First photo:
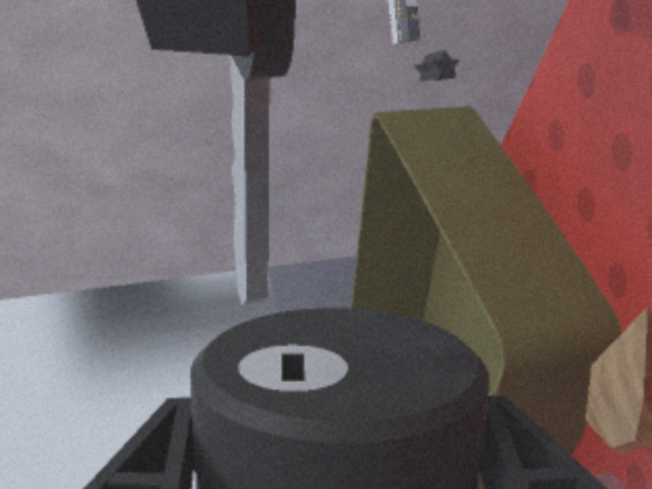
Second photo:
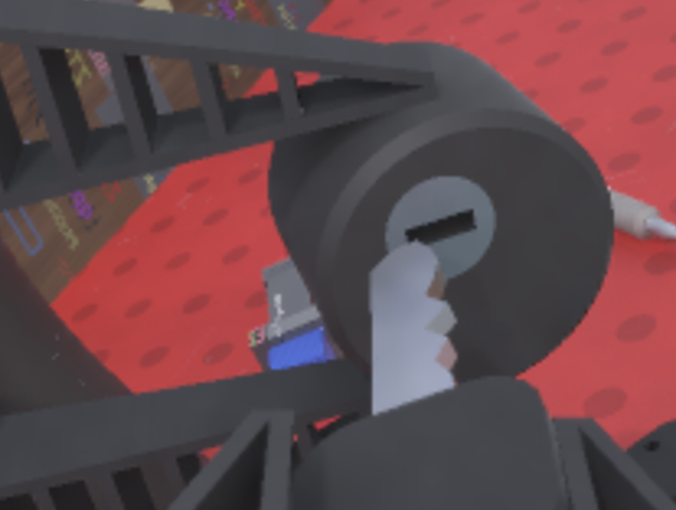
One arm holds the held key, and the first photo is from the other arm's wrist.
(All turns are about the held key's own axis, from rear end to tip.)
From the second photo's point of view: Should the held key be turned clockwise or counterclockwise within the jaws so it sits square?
clockwise
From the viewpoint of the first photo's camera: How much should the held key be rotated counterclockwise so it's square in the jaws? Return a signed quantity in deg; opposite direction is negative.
-25.8
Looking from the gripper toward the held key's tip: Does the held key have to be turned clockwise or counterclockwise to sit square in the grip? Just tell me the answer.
clockwise
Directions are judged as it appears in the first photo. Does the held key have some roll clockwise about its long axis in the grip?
no
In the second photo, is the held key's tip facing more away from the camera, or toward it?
away
